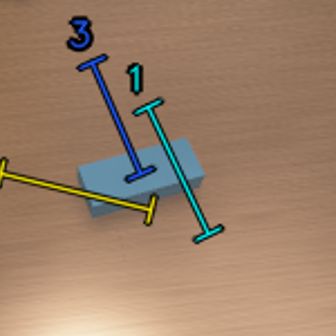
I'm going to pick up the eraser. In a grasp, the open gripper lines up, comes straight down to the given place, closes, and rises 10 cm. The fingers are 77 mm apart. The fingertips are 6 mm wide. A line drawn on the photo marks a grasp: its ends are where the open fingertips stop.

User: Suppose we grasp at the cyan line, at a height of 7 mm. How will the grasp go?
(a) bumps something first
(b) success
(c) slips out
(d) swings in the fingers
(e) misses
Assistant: b
